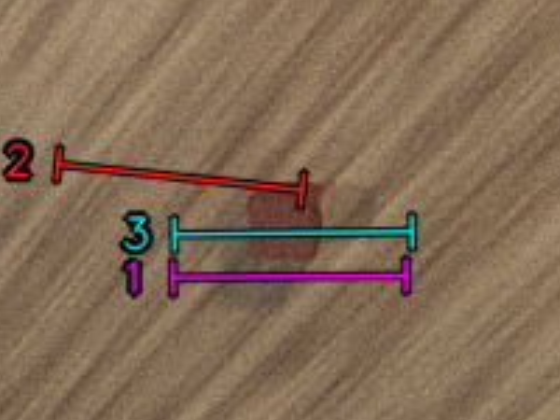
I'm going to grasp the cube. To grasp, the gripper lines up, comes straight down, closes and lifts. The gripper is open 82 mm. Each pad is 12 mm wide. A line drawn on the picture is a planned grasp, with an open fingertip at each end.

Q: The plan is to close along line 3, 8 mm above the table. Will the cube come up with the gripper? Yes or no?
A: Yes
